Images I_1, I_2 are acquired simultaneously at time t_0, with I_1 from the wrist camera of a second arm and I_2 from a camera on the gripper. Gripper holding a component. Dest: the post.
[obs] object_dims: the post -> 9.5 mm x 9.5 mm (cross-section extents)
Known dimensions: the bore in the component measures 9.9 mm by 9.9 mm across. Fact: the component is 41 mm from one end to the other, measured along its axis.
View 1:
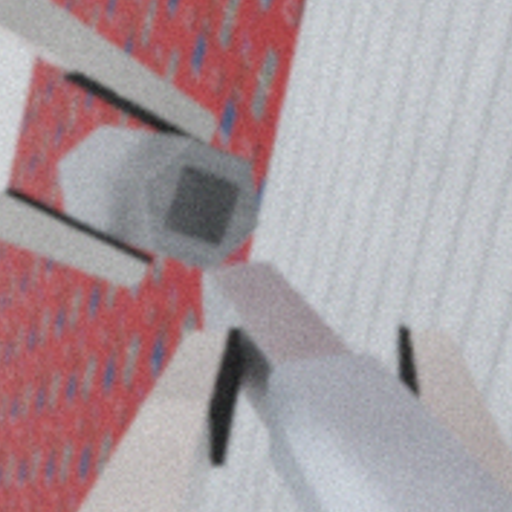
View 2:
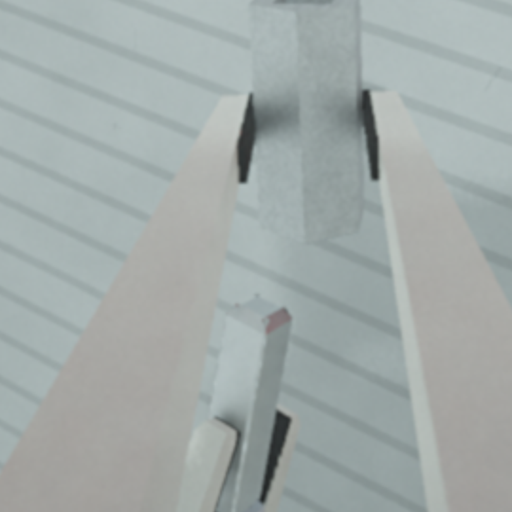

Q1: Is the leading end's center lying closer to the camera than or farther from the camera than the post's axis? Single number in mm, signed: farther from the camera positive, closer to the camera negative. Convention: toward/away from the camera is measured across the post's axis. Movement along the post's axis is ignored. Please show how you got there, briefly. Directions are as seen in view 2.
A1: View 2: leading end at (313, 216), post at (261, 306)
View 1: leading end at (202, 205), post at (234, 294)
Let g be the gap along the axis, d the offset away from view 2's camera, and s the offset to the right in view 2
s ≈ 6.4 mm
In view 2 it looks 16.6 mm out along the axis: 0.89 g + 0.46 d - 0.01 s = 16.6
In view 1 it looks 13.2 mm out along the axis: 0.37 g - 0.83 d + 0.41 s = 13.2
Solving: g = 20.6 mm, d = -3.6 mm
Answer: -3.6

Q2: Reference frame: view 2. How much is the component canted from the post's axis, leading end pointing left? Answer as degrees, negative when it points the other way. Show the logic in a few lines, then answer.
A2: Leading end at (313, 216)
30 mm back along its center line: (307, 57)
If it were straight, that would be at (343, 55)
The difference has a component of 34.3 px left
At about 5.75 px/mm, that's 34.3 / 5.75 = 6.0 mm
Its back end leans asin(6.0 / 30) = 12° that way, so its leading end points right
Answer: -12

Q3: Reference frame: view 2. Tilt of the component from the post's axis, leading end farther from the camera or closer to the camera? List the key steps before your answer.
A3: If it were straight, the component would be seen about 69° from end-on
It's seen about 62° from end-on
Its back end leans 69 - 62 = 7° closer to the camera, so its leading end points farther from the camera
Answer: Farther

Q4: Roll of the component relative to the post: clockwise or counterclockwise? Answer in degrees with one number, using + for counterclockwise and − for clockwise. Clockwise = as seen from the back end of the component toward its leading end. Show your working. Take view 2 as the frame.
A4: Across its leading end, its midline runs from (265, 214) to (362, 218)
Matched to the post, that would run from (273, 205) to (355, 228)
So it's rolled about 25° counterclockwise
Answer: +25
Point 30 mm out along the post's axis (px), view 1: (191, 237)
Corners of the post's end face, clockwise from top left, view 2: (232, 304), (257, 291), (289, 308), (266, 321)
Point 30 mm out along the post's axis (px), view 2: (288, 153)
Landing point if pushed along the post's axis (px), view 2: (293, 322)
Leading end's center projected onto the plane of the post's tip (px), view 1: (234, 241)

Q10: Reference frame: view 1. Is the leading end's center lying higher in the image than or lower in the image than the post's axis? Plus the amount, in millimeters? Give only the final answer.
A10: 7.3 mm higher
